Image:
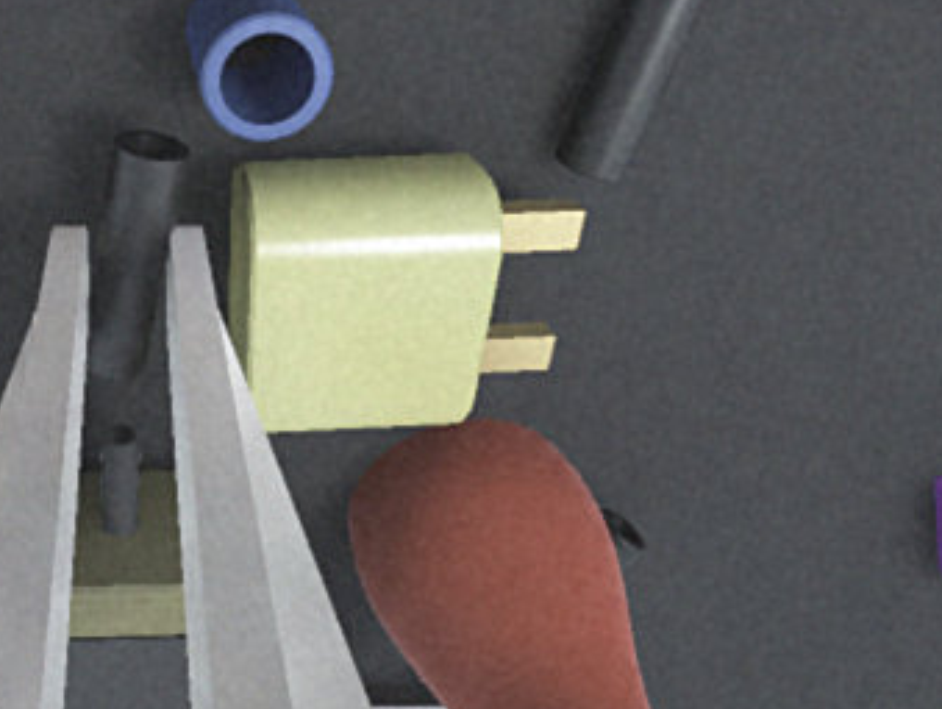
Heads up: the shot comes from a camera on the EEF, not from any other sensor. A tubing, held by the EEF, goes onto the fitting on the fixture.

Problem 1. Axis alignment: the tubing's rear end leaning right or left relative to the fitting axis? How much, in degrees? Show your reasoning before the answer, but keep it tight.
Leading end at (112, 359)
30 mm back along its center line: (145, 179)
If it were straight, that would be at (112, 177)
The difference has a component of 33.0 px right
At about 7.48 px/mm, that's 33.0 / 7.48 = 4.4 mm
Its rear end leans asin(4.4 / 30) = 8° that way, so its leading end points left
Answer: 8° right
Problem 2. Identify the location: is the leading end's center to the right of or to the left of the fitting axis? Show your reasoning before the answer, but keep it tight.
Leading end at (112, 359), fitting at (121, 435)
Gap along the axis ≈ 14.9 mm
Pushed straight on, it lands at (111, 436)
Its miss has a component of 9.1 px left
Scale that way ≈ 6.33 px/mm
Offset = 9.1 / 6.33 = 1.4 mm
Answer: Left
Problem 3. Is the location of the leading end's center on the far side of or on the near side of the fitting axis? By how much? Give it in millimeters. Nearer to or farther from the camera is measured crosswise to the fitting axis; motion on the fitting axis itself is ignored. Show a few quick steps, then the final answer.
Leading end at (112, 359), fitting at (121, 435)
Gap along the axis ≈ 14.9 mm
Pushed straight on, it lands at (111, 436)
Its miss has a component of 1.2 px to the near side
Scale that way ≈ 4.23 px/mm
Offset = 1.2 / 4.23 = 0.3 mm
Answer: 0.3 mm to the near side
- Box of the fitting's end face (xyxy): [104, 424, 137, 446]
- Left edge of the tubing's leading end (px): (78, 355)
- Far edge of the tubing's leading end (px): (112, 340)
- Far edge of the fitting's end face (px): (121, 424)
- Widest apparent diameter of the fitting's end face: 32 px
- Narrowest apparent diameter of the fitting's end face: 22 px
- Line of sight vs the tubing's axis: 54°
